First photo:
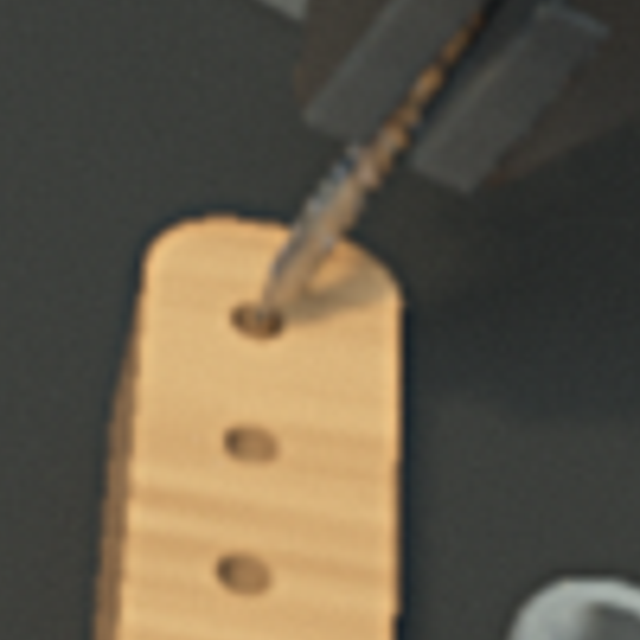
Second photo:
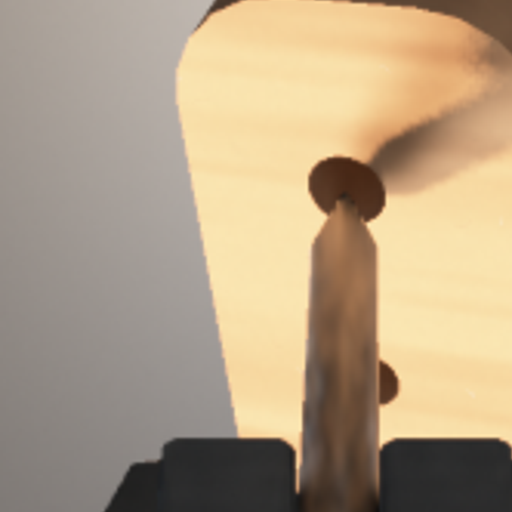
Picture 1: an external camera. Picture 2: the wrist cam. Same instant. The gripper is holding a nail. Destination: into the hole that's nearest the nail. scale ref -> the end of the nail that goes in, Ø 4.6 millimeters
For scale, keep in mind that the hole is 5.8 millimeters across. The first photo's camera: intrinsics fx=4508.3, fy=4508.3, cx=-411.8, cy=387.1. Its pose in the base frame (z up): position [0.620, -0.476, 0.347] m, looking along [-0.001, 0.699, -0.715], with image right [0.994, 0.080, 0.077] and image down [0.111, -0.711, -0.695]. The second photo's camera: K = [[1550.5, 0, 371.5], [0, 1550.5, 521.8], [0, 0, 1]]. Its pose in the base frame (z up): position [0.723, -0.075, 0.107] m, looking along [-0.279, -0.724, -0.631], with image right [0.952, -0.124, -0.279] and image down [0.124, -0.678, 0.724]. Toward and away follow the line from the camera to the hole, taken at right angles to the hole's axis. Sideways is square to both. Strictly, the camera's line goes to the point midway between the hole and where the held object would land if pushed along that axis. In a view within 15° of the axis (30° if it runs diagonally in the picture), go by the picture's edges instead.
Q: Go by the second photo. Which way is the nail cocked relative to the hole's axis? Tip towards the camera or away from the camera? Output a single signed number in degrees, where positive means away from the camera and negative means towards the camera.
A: 10.5
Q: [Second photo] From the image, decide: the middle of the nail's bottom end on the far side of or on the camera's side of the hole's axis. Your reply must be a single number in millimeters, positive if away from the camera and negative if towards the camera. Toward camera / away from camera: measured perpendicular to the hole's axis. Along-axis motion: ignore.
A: 0
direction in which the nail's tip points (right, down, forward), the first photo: [-0.36, 0.66, 0.65]
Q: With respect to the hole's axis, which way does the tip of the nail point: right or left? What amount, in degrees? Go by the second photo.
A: 13.2° left
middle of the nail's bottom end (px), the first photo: [257, 322]
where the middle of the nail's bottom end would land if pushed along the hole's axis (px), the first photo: [257, 323]
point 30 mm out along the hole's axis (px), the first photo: [312, 108]
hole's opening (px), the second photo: [346, 191]
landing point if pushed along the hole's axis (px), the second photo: [346, 195]
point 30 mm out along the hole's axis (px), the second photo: [197, 494]
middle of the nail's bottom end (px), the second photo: [345, 197]
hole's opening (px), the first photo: [257, 321]
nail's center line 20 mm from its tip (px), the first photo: [348, 188]
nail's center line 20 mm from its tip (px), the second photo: [341, 376]
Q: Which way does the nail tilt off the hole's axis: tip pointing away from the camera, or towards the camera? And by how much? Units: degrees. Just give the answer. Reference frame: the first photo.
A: 6.0° towards
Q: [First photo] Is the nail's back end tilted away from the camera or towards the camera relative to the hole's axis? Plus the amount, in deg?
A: 6.0° away
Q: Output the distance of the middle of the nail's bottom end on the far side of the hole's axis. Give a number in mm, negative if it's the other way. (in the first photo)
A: 0
